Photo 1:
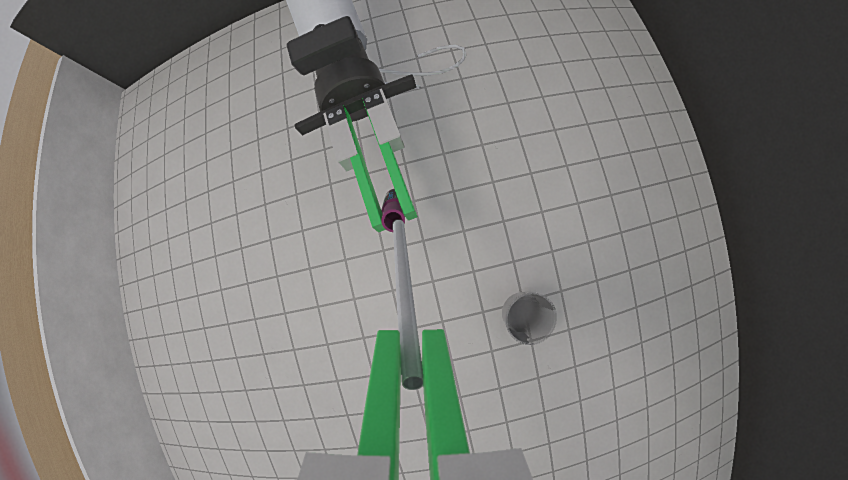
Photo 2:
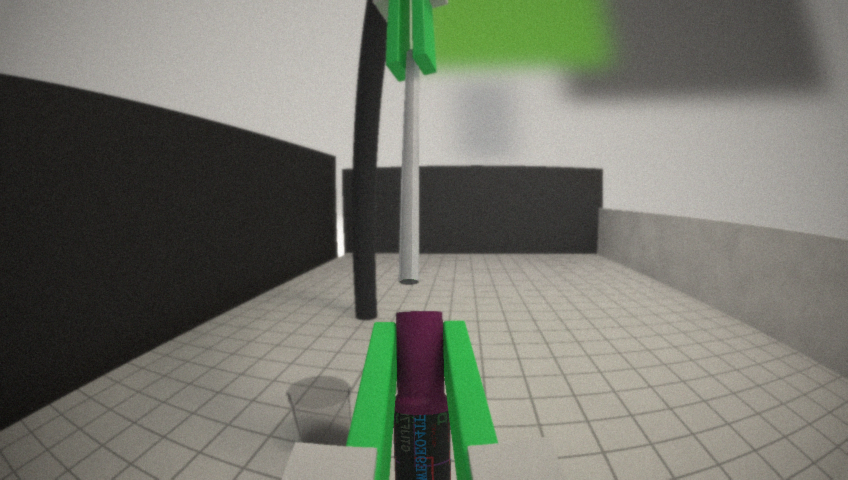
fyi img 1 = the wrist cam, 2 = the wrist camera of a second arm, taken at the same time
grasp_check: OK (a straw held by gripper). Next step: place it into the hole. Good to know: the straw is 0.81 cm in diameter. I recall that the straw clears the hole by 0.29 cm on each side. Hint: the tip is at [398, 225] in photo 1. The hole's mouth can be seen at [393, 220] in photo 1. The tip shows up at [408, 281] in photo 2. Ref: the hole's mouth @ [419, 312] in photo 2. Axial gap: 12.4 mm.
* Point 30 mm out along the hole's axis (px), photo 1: [392, 231]
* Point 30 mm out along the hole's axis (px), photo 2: [417, 237]
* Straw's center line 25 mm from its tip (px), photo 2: [409, 225]
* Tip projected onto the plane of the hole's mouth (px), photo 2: [409, 313]
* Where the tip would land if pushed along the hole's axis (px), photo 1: [398, 220]

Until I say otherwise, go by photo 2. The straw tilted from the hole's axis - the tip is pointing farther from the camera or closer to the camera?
Closer

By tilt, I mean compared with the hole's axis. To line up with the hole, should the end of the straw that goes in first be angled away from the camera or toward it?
away

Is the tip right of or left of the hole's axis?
Left

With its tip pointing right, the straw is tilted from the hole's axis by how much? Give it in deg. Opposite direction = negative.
-1

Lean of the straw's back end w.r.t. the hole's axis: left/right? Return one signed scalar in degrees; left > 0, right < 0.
-1

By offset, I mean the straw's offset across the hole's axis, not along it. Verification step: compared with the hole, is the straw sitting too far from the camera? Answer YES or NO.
YES

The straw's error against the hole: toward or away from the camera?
Away

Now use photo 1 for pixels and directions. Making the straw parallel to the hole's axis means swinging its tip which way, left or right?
Right

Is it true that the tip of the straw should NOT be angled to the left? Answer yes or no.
yes
